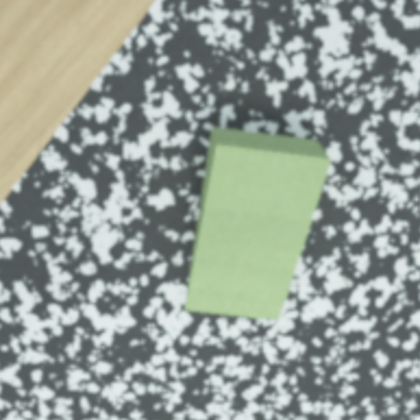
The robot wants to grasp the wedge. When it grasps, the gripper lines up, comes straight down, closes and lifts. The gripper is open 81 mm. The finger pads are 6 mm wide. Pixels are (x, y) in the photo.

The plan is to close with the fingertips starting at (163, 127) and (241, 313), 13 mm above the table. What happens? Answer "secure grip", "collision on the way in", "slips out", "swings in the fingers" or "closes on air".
slips out
